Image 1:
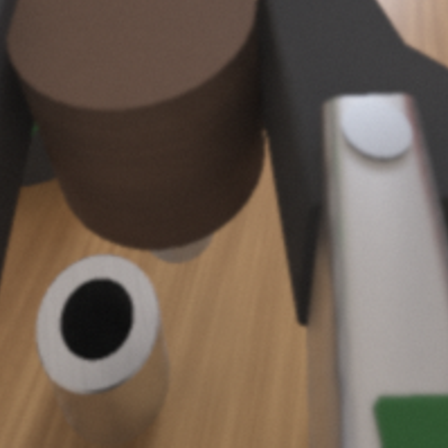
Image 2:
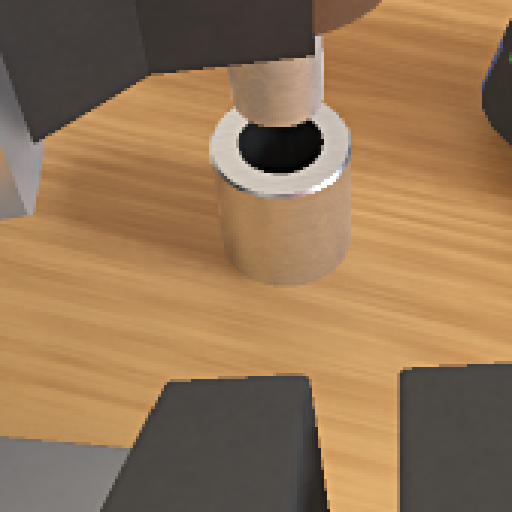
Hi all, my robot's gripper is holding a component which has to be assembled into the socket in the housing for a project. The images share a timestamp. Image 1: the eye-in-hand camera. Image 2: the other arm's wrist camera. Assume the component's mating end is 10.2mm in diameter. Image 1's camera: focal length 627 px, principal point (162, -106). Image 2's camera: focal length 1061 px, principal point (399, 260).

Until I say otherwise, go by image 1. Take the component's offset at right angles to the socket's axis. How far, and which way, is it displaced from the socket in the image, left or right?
14.0 mm right
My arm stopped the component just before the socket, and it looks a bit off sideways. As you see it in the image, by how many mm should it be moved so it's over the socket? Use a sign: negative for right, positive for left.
+14.0 mm
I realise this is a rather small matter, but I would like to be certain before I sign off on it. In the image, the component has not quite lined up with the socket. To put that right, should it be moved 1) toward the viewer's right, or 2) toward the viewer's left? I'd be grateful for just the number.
2
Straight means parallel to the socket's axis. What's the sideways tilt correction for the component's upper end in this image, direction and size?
Right, 3°
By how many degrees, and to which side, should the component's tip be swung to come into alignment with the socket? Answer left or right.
3 degrees, left
